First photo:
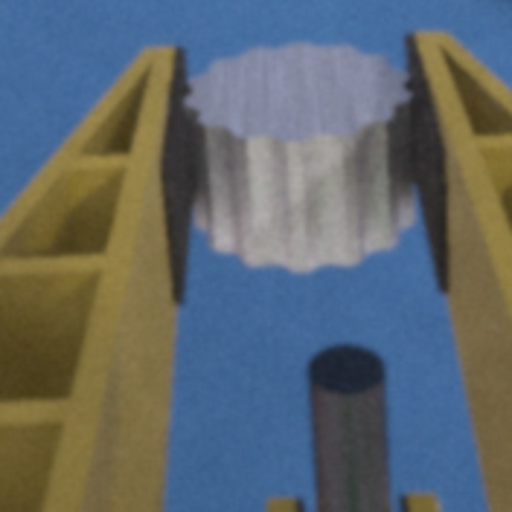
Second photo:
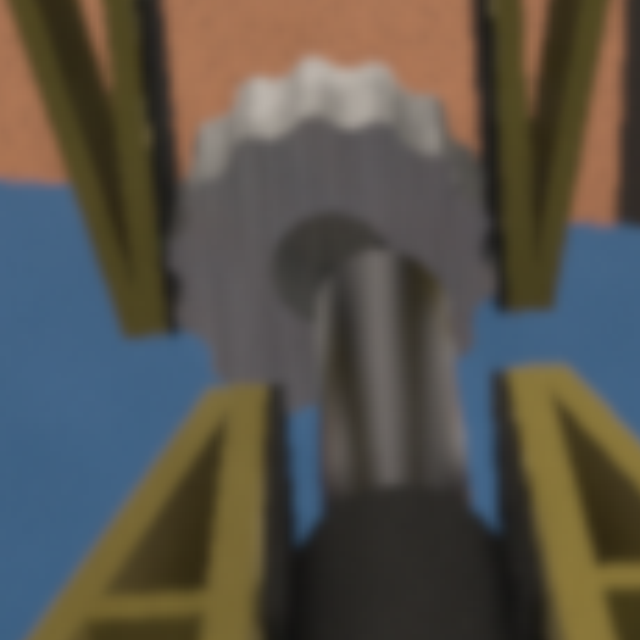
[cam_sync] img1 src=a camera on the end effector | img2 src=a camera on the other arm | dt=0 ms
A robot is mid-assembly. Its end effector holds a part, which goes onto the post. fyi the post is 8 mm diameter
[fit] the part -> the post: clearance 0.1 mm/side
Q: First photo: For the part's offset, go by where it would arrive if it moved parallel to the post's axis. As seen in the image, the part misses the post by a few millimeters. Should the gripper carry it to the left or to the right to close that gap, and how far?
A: To the right, 3.3 mm
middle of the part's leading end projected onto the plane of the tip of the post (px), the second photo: [334, 369]
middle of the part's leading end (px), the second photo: [331, 270]
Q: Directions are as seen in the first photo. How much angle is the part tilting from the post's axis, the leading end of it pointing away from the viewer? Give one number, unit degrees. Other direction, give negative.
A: -1
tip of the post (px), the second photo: [382, 310]
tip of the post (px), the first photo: [346, 369]
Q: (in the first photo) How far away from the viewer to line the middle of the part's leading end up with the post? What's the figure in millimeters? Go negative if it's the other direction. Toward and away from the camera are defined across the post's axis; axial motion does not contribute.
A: -3.7
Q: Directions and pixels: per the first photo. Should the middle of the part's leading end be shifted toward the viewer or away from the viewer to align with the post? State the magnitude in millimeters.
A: toward, 3.7 mm
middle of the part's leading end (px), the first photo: [304, 209]
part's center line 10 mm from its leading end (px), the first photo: [299, 120]
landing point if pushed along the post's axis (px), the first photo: [313, 347]
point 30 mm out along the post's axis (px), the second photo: [371, 150]
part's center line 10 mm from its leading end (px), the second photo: [331, 220]
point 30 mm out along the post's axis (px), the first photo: [331, 105]
